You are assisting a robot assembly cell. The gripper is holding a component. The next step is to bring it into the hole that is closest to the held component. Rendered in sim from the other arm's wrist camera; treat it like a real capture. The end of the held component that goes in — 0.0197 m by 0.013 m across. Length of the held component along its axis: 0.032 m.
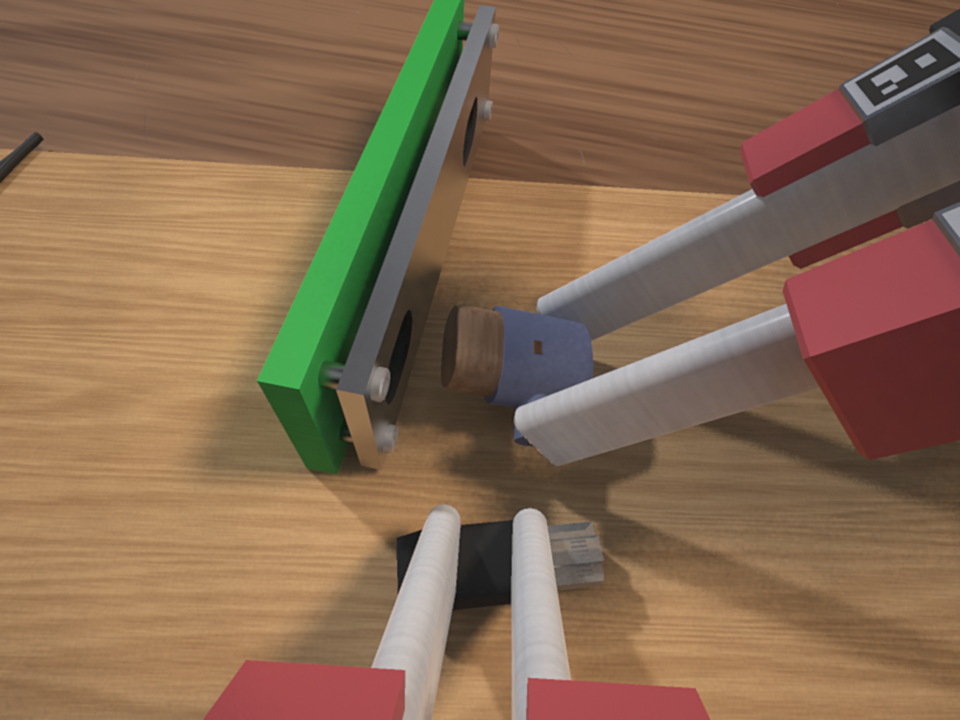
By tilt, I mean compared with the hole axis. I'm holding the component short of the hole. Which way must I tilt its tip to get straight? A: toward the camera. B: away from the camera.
B
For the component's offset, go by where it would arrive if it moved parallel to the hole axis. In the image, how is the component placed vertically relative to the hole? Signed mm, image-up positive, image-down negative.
+4.3 mm
